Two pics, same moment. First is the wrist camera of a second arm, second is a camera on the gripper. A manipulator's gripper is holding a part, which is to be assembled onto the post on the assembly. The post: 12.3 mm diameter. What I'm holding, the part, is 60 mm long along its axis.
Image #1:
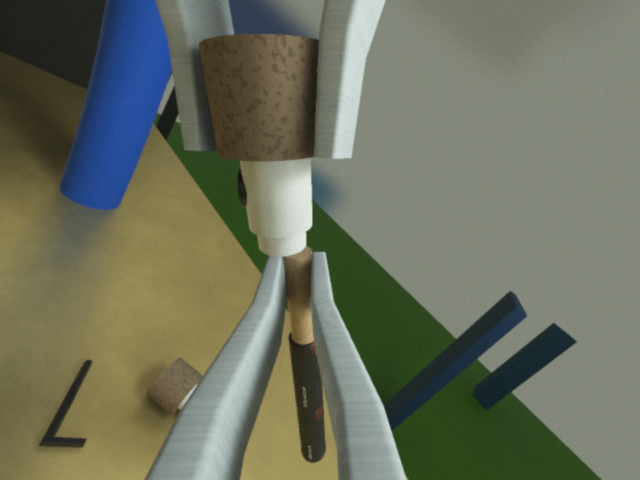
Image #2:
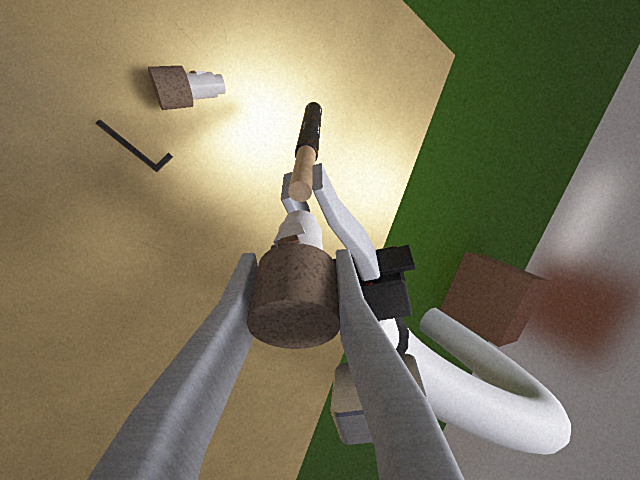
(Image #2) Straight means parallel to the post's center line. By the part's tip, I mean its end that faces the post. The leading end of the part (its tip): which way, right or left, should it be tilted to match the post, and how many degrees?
Right, 3°
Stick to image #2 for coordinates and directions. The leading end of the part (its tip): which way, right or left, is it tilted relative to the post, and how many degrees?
Left, 3°
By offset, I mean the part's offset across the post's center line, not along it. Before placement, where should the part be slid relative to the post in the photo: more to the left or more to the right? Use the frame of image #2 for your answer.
It should be slid more to the left.
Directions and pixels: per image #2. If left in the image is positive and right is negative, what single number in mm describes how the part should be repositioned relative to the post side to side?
+2.7 mm
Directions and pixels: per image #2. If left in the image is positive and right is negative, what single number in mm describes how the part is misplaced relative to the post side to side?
-2.7 mm
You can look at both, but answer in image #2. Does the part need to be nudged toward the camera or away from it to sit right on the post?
Toward it
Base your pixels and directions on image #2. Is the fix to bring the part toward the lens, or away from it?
Toward the lens, 12.8 mm.
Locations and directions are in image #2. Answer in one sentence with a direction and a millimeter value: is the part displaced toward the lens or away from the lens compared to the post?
It is displaced 12.8 mm away from the lens.
